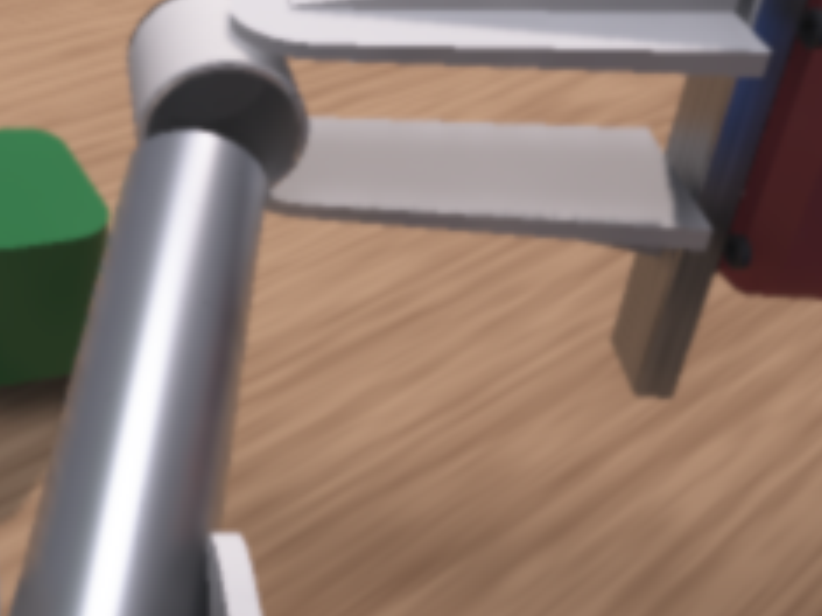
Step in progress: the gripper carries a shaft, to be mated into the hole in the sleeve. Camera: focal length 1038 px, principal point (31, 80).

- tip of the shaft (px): (198, 168)
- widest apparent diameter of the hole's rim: 156 px
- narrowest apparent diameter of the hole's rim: 128 px
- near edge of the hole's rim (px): (208, 71)
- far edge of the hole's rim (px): (235, 197)
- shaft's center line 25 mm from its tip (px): (165, 332)
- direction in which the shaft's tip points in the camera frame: [0.26, -0.68, 0.68]
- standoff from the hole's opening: 8.9 mm
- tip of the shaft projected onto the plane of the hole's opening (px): (190, 131)
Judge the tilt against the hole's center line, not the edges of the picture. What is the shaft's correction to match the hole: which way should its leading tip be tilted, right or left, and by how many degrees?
Left, 17 degrees
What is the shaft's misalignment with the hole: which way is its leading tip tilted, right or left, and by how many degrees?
Right, 17 degrees
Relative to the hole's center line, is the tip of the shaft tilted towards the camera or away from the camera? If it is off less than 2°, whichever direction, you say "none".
towards
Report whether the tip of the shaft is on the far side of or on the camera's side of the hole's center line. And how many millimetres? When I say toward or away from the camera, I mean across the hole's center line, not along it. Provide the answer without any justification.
1.9 mm to the camera's side
